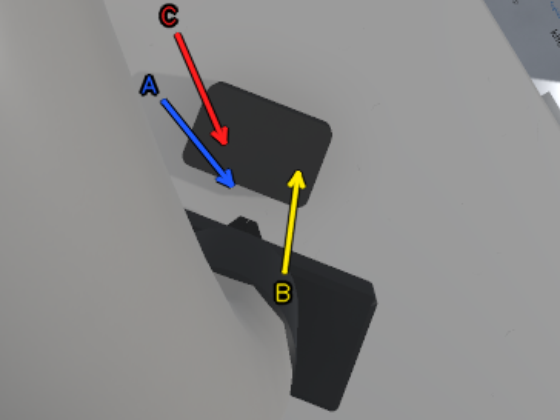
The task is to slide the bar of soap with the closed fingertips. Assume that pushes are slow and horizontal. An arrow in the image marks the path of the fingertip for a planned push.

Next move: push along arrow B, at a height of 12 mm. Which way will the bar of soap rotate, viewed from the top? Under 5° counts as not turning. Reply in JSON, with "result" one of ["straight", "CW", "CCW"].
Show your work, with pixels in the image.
The push goes from (284, 272) to (298, 173).
In the image, it goes mostly up.
The center of mass is at (258, 142).
The push's line passes right of the center of mass.
Pushing up, right of the center of mass, turns it counterclockwise.
Answer: {"result": "CCW"}
